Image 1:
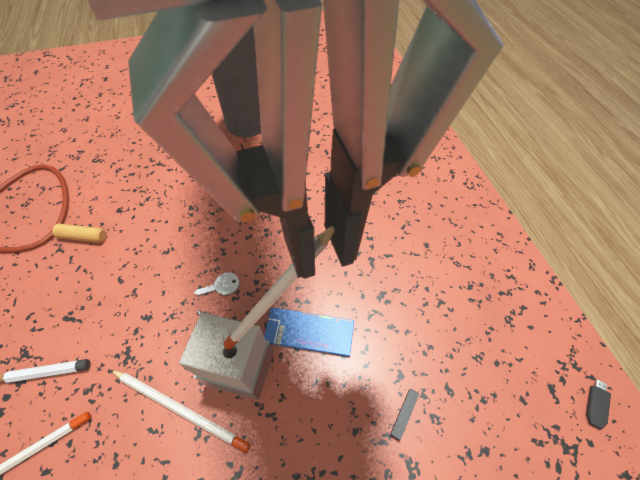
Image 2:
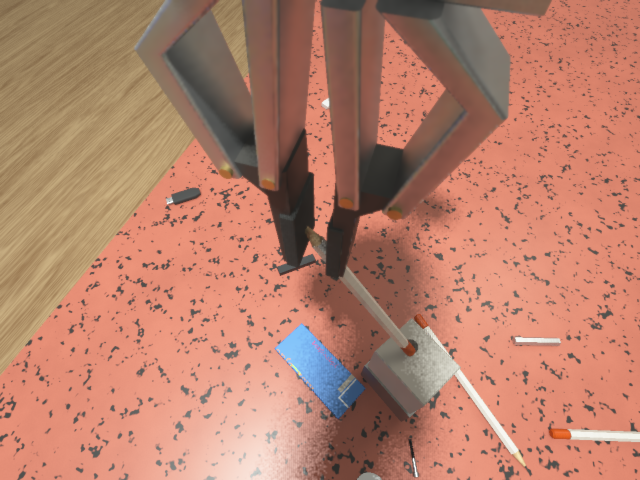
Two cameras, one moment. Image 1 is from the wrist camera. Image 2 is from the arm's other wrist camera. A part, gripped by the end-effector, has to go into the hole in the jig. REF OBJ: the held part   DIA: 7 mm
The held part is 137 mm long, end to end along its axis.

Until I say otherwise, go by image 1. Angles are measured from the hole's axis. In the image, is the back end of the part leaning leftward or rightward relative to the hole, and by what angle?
Rightward, 31°
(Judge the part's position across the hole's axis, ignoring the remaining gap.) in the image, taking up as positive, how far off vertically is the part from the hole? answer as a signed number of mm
+4 mm
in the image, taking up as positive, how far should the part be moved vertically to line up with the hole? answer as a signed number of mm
-4 mm
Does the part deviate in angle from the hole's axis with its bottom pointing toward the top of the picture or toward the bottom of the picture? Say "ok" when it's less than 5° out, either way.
Down
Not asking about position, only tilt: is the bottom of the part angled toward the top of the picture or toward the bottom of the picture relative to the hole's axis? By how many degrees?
9° down
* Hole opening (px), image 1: (229, 351)
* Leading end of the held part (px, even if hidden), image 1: (227, 344)
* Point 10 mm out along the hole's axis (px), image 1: (226, 347)
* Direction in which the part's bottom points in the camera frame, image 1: [-0.52, 0.58, 0.63]
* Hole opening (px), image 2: (411, 346)
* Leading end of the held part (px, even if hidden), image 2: (410, 351)
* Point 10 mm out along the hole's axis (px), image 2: (414, 342)
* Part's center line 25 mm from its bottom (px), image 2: (396, 335)
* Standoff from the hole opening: 2 mm
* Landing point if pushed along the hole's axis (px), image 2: (410, 352)
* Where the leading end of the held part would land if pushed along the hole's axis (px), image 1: (228, 345)
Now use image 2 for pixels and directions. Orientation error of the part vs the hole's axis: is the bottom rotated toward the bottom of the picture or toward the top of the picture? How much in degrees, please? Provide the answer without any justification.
11° down
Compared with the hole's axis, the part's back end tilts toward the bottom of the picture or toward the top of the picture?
Up
